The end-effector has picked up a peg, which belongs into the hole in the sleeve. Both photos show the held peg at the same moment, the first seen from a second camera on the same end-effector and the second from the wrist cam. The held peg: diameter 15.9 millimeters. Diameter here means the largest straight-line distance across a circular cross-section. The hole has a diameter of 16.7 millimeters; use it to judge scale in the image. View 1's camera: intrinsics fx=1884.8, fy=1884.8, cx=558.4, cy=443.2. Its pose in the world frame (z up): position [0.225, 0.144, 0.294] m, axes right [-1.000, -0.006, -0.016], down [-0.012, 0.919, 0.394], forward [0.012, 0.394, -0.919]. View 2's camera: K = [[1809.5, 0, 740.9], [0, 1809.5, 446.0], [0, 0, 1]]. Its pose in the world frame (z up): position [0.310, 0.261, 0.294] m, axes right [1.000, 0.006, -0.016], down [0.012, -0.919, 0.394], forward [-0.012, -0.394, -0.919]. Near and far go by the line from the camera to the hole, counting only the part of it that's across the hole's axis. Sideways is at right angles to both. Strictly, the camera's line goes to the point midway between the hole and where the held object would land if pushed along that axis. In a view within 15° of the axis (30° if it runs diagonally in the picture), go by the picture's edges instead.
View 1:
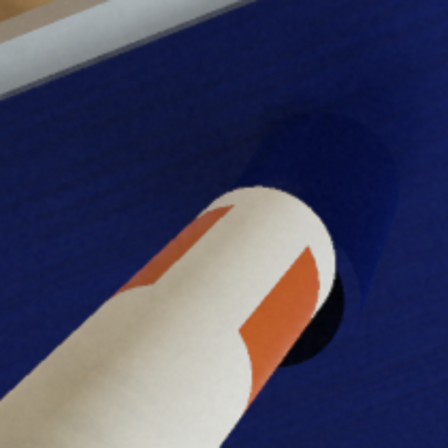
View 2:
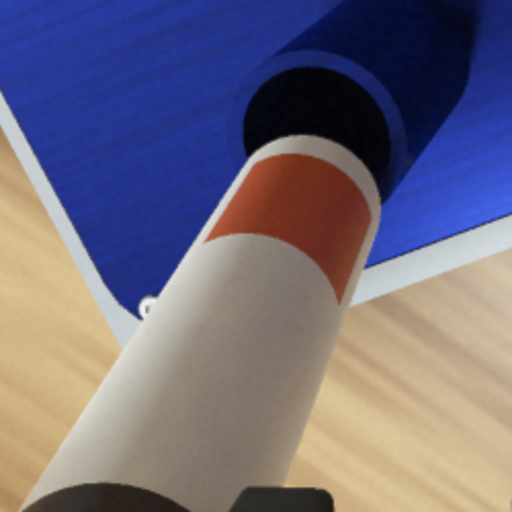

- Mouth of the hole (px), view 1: (270, 297)
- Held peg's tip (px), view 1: (262, 259)
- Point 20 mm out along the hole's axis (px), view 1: (239, 361)
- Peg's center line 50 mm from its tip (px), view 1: (113, 428)
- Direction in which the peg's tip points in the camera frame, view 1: [0.10, -0.37, 0.92]
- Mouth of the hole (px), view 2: (316, 140)
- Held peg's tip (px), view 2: (308, 205)
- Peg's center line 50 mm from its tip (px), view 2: (223, 374)
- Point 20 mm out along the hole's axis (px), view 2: (271, 187)
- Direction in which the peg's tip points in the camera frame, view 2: [-0.07, -0.41, 0.91]
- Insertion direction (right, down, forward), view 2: [0.02, -0.39, 0.92]
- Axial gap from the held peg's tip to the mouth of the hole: 0.005 m
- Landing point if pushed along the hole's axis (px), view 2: (318, 193)
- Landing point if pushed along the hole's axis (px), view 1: (269, 245)
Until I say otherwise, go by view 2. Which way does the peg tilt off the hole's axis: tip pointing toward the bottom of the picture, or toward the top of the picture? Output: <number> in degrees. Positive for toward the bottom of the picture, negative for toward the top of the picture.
-1
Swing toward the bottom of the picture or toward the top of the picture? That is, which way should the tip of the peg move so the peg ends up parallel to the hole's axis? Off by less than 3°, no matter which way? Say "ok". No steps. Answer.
ok
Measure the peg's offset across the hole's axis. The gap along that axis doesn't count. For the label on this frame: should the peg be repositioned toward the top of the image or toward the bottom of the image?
Top
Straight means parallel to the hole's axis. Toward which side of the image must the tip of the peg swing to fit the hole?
Right
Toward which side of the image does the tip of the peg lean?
Left
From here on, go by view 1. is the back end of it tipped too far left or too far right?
left
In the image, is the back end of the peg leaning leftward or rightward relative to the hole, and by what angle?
Leftward, 5°
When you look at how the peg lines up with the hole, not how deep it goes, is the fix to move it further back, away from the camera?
Yes
